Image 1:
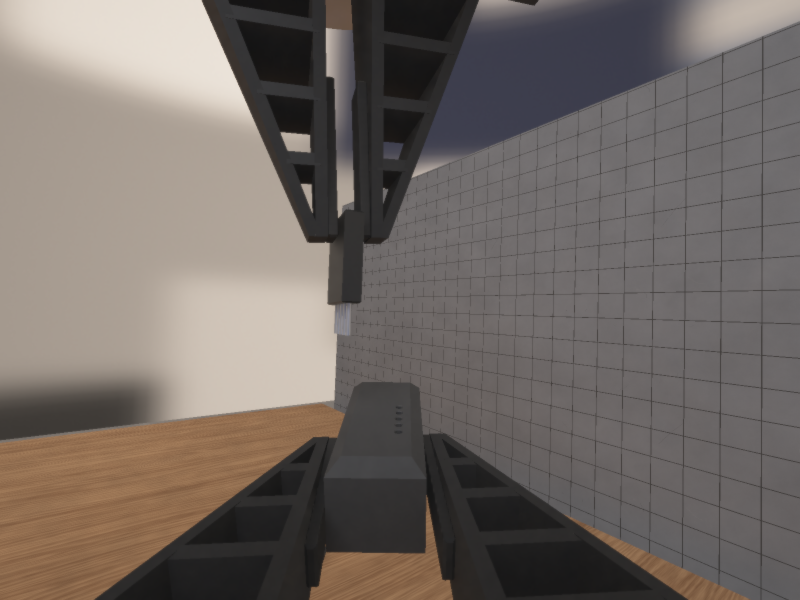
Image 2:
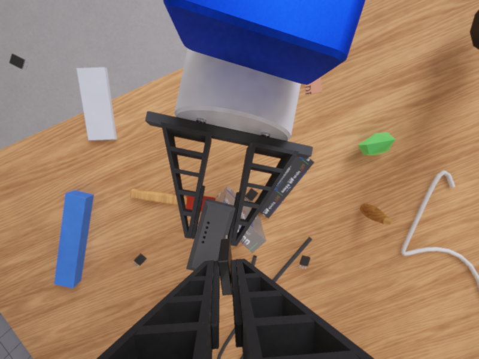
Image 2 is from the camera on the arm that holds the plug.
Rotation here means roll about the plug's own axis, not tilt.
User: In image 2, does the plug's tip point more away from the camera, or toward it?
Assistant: away
